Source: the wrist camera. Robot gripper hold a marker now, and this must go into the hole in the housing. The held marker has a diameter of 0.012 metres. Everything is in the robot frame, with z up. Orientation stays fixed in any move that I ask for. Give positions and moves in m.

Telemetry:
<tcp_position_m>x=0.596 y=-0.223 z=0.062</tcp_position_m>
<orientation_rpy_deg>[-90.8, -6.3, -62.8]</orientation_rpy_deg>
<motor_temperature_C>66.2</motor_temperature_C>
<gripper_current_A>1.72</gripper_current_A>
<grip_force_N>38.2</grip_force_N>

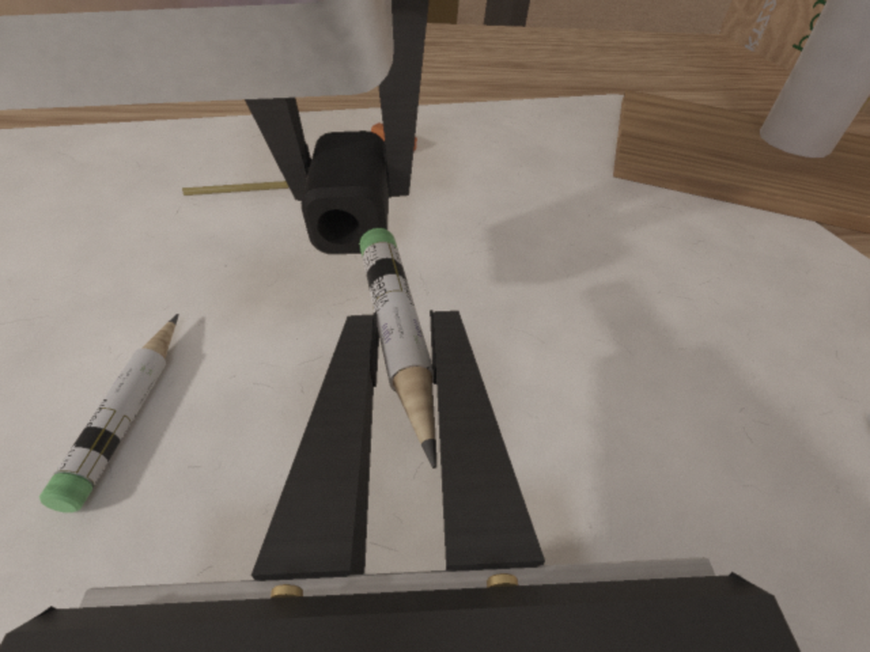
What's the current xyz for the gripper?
x=0.596 y=-0.223 z=0.062
